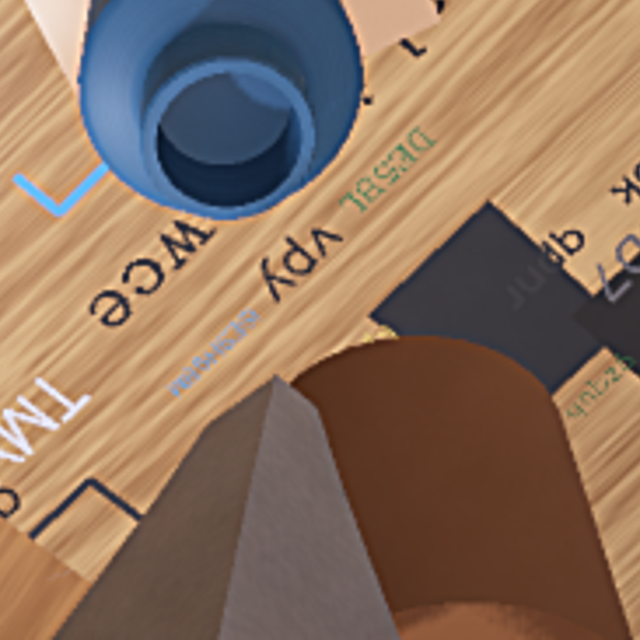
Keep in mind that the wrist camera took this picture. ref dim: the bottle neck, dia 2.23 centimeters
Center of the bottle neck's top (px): (229, 140)
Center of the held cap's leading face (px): (408, 456)
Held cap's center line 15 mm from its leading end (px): (436, 630)
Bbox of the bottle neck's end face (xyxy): [143, 60, 314, 218]
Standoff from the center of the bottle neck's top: 44.4 mm
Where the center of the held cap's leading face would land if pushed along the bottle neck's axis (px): (332, 191)
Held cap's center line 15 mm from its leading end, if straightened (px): (451, 607)

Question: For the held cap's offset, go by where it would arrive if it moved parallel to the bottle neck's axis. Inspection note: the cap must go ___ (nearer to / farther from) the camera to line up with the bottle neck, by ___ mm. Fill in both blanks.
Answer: Nearer to, 9.9 mm

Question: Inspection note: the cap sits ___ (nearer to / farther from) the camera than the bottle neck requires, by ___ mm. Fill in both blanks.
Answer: Farther from, 9.9 mm

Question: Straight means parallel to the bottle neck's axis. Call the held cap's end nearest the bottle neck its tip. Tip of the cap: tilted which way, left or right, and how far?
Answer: 5° to the right

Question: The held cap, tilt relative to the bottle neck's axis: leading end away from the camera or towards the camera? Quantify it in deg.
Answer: Towards, 7°
